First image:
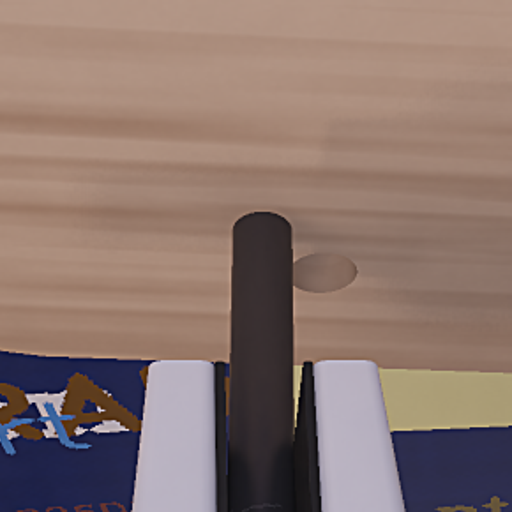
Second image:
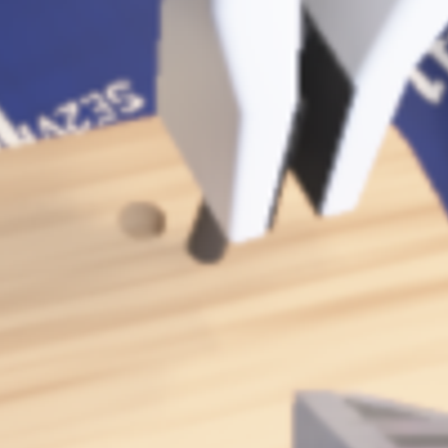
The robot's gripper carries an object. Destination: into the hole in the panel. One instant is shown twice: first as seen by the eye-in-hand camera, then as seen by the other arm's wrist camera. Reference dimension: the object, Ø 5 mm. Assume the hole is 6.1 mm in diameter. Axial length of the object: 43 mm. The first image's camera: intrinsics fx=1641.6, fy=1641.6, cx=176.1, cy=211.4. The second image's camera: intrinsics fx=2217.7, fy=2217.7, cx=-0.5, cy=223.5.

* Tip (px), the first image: (262, 231)
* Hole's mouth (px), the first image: (322, 273)
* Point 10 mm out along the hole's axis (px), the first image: (328, 372)
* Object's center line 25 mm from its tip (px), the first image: (261, 489)
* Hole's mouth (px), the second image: (142, 220)
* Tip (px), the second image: (205, 247)
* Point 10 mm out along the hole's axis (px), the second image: (151, 168)
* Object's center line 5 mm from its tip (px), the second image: (214, 224)
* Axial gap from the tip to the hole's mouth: 0.4 mm
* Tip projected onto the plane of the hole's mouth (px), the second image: (205, 249)
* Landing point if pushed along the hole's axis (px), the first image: (262, 227)
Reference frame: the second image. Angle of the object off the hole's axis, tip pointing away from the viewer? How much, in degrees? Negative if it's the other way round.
+2.6
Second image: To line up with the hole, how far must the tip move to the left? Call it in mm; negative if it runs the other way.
+8.2
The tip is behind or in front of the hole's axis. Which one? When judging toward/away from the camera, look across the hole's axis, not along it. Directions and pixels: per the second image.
In front
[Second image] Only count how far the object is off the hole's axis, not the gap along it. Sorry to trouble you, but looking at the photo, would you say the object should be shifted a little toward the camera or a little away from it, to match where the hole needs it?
away
